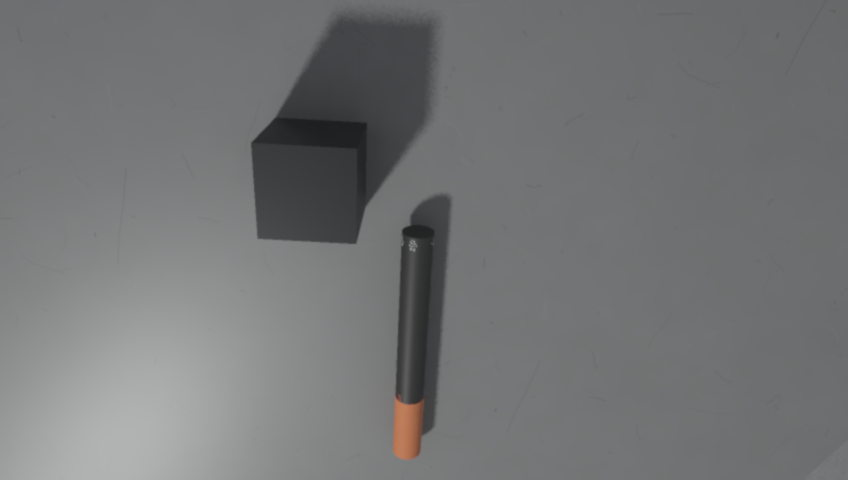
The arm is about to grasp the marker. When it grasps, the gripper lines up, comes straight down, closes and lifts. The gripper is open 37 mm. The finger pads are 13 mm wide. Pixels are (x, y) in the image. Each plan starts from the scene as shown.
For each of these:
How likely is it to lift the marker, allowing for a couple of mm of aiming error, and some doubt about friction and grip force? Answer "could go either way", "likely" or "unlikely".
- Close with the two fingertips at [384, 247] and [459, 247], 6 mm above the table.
likely
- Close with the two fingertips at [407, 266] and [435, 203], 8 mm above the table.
unlikely
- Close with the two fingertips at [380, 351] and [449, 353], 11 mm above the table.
could go either way
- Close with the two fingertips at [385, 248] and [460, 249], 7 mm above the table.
likely
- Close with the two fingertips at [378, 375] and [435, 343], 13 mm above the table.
unlikely
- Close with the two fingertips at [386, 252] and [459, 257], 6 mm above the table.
likely
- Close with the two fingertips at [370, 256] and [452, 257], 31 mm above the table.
unlikely
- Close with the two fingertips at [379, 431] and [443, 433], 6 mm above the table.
likely
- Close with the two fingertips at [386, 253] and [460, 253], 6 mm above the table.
likely
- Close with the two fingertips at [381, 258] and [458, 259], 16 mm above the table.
unlikely
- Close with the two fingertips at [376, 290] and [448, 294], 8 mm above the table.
likely
